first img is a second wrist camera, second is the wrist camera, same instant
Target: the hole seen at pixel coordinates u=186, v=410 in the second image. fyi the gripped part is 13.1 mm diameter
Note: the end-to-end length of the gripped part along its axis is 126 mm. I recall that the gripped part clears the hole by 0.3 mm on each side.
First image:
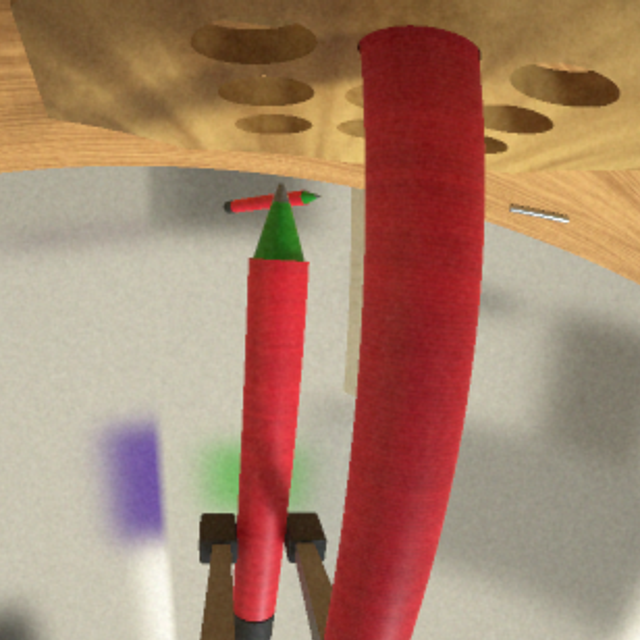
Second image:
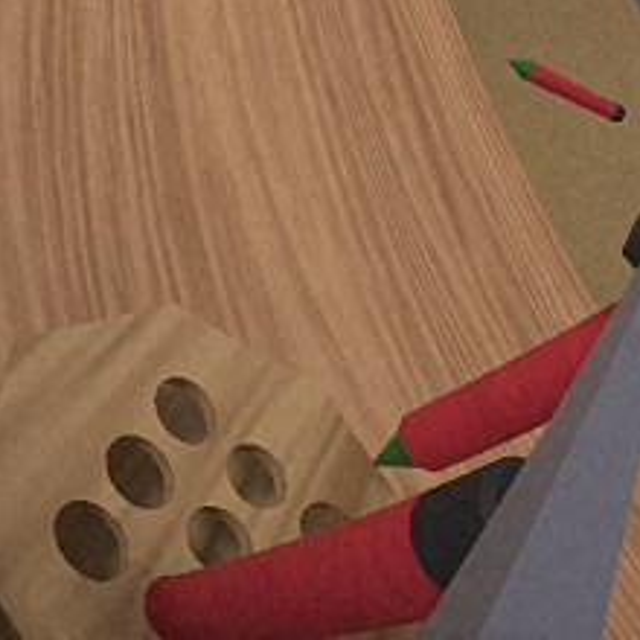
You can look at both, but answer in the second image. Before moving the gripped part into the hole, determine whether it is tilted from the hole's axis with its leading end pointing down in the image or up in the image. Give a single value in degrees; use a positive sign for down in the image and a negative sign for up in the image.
-1
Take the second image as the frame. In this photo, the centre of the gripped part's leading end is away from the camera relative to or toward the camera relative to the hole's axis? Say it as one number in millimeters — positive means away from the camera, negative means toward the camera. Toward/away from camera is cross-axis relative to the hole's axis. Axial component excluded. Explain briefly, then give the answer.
The second image: leading end at (375, 463), hole at (186, 410)
The first image: leading end at (281, 184), hole at (471, 143)
Let g be the gap along the axis, d the offset away from the second image's camera, and s the offset downward in the second image
s ≈ 26.2 mm
In the second image it looks 25.9 mm out along the axis: 0.5 g + 0.86 d - 0.14 s = 25.9
In the first image it looks 9.7 mm out along the axis: 0.96 g + 0.2 d - 0.18 s = 9.7
Solving: g = 8.9 mm, d = 29.2 mm
Answer: 29.2
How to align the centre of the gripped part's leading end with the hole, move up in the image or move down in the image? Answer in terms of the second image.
Up
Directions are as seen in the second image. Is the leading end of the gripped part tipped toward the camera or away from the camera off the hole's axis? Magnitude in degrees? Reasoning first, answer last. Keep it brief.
Leading end at (375, 463)
50 mm back along its center line: (543, 384)
If it were straight, that would be at (534, 383)
The difference has a component of 7.5 px away from the camera
At about 3.21 px/mm, that's 7.5 / 3.21 = 2.3 mm
Its back end leans asin(2.3 / 50) = 3° that way, so its leading end points toward the camera
Answer: Toward, 3 degrees
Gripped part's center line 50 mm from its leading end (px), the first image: (270, 401)
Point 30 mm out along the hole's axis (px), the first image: (467, 298)
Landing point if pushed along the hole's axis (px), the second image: (353, 473)
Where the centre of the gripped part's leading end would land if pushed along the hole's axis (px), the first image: (280, 146)
